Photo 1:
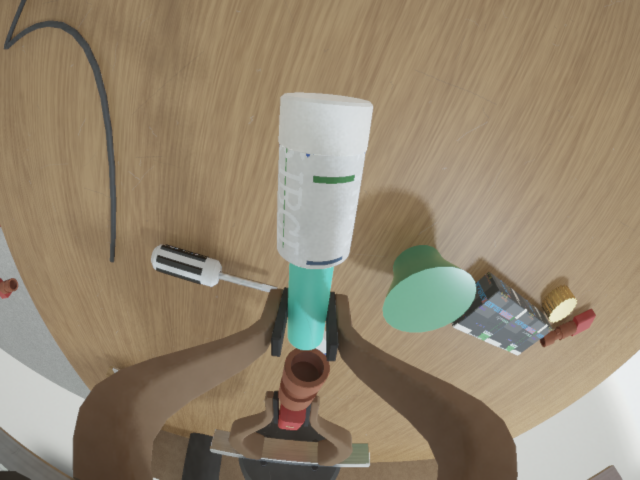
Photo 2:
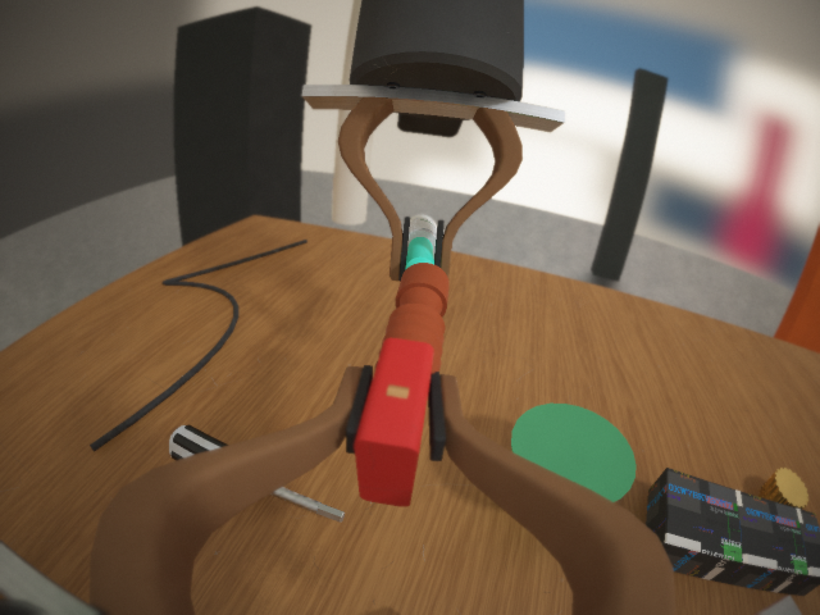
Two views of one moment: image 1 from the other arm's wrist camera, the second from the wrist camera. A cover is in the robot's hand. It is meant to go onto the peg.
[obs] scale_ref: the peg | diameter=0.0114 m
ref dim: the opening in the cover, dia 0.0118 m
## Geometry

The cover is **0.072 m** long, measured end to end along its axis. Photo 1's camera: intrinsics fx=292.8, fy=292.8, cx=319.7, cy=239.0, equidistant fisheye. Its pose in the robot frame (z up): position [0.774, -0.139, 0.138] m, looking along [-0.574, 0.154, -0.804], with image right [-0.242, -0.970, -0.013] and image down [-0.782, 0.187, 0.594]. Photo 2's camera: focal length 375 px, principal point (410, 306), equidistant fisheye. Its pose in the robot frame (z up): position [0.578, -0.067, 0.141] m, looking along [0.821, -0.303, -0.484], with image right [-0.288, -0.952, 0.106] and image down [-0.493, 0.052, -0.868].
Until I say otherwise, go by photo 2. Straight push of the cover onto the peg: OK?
No. Swing the cover's rear end 7 degrees to the right and 12 degrees nearer to the camera, pivoting on its leading end. Shift the cover 1.8 mm to the left and 1.3 mm further from the camera. Then slide it straight on.
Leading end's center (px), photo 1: (307, 366)
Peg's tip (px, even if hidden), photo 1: (304, 339)
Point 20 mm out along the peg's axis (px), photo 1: (302, 371)
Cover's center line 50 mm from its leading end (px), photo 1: (294, 398)
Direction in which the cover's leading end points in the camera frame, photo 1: [0.17, -0.69, -0.70]
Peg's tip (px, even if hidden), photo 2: (420, 273)
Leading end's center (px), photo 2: (425, 283)
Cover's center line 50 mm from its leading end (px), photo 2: (402, 397)
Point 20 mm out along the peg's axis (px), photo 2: (419, 293)
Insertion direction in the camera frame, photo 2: [0.03, -0.42, 0.91]
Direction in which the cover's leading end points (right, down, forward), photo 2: [0.14, -0.59, 0.79]
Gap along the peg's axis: 13.7 mm
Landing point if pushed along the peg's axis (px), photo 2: (425, 269)
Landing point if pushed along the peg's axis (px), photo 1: (309, 343)

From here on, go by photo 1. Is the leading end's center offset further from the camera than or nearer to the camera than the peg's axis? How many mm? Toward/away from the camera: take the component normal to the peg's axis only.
Nearer, 1.5 mm

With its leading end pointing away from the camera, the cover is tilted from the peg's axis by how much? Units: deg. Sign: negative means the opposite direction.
-13

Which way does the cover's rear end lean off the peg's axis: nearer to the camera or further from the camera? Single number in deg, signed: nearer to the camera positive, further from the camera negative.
-13

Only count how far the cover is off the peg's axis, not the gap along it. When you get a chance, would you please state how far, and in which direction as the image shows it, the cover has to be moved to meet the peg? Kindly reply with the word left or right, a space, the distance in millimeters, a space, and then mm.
left 1.7 mm

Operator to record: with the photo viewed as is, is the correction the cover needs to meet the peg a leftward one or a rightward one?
Leftward
